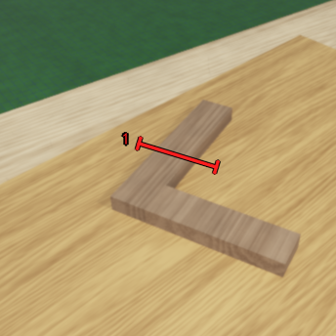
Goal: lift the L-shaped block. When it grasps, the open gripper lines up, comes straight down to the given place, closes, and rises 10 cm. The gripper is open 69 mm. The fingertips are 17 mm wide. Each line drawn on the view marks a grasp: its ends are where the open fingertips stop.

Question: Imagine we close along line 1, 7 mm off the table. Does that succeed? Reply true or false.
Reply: true
